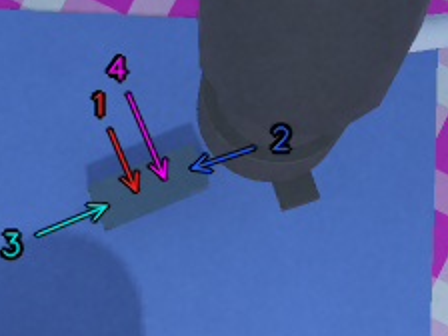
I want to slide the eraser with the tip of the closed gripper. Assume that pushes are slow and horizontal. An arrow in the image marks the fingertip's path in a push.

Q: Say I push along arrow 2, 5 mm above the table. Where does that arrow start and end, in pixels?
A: From (253, 148) to (192, 168)

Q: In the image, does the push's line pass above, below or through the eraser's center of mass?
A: Through it

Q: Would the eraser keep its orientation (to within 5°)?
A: Yes.
